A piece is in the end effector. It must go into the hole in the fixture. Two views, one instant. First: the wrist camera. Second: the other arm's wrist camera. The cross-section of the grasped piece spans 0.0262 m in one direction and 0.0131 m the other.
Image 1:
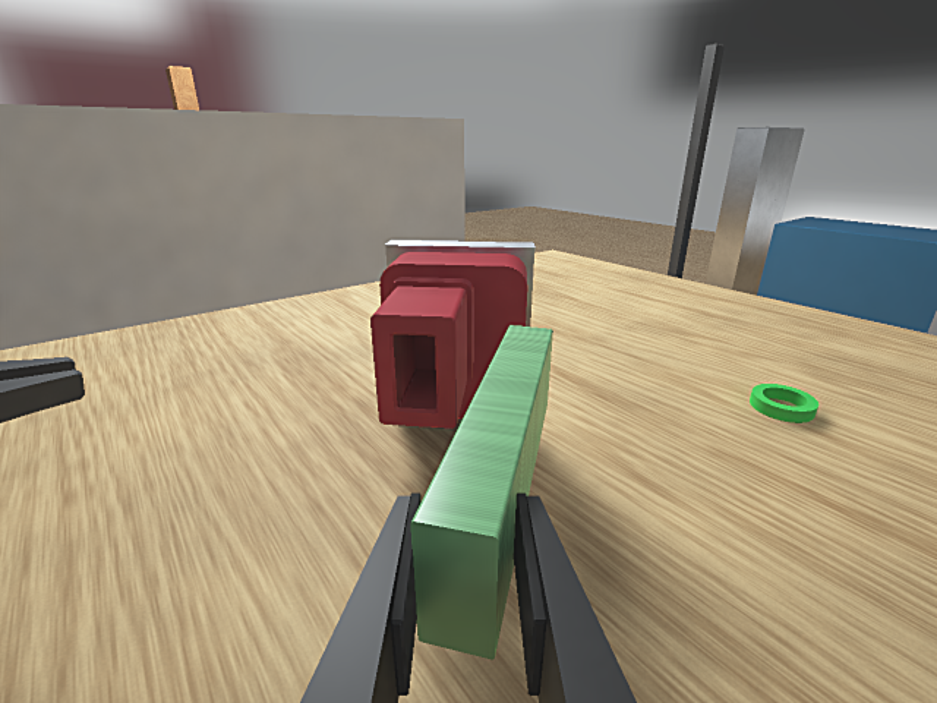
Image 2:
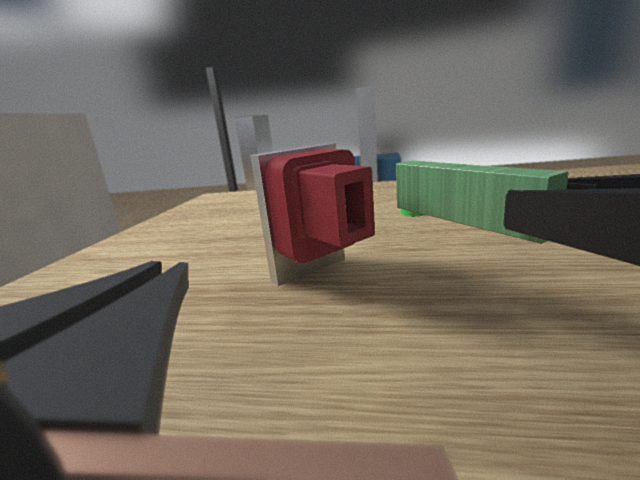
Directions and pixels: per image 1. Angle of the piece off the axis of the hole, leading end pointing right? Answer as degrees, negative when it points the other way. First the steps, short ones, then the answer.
Leading end at (528, 367)
50 mm back along its center line: (496, 464)
If it were straight, that would be at (531, 468)
The difference has a component of 33.8 px left
At about 4.69 px/mm, that's 33.8 / 4.69 = 7.2 mm
Its back end leans asin(7.2 / 50) = 8° that way, so its leading end points right
Answer: +8
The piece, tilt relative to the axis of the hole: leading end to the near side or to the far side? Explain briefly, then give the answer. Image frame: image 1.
Leading end at (528, 367)
50 mm back along its center line: (496, 464)
If it were straight, that would be at (531, 468)
The difference has a component of 6.2 px to the far side
At about 3.87 px/mm, that's 6.2 / 3.87 = 1.6 mm
Its back end leans asin(1.6 / 50) = 2° that way, so its leading end points to the near side
Answer: Near side
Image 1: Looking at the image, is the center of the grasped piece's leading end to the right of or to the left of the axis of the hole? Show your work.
Leading end at (528, 367), hole at (414, 374)
Gap along the axis ≈ 3.2 mm
Pushed straight in, it lands at (528, 362)
Its miss has a component of 108.2 px right
Scale that way ≈ 3.13 px/mm
Offset = 108.2 / 3.13 = 34.6 mm
Answer: Right
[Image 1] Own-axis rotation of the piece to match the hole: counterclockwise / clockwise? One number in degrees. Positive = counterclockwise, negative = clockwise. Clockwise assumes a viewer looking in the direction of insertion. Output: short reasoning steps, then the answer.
Across its leading end, its midline runs from (507, 364) to (550, 369)
Matched to the hole, that would run from (507, 364) to (550, 369)
So it's rolled about 0°
Answer: 0
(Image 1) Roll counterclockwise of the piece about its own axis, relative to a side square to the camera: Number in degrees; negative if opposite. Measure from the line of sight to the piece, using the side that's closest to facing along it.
+13
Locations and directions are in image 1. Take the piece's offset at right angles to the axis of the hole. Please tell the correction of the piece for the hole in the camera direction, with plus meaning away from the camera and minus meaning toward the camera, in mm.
+13.1 mm
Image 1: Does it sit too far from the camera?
No.
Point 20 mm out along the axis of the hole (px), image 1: (400, 405)
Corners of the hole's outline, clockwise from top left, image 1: (391, 335), (434, 337), (436, 411), (396, 408)
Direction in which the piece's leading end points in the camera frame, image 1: [0.25, -0.39, 0.89]
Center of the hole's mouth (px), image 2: (356, 207)
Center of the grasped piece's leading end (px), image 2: (405, 184)
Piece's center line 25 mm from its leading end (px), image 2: (437, 189)
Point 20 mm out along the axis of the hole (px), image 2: (384, 212)
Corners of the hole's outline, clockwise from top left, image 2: (345, 185), (364, 180), (366, 227), (349, 233)
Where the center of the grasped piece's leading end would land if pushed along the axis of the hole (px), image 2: (400, 183)
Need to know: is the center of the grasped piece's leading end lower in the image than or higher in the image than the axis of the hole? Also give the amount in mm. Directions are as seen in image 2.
Higher, 16.5 mm
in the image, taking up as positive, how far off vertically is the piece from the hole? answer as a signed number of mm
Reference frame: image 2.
+16.5 mm
